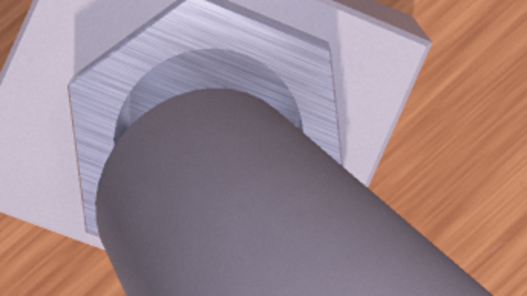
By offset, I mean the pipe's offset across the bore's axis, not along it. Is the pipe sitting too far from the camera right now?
No
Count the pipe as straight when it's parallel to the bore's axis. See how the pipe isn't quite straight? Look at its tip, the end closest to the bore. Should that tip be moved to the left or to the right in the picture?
Right
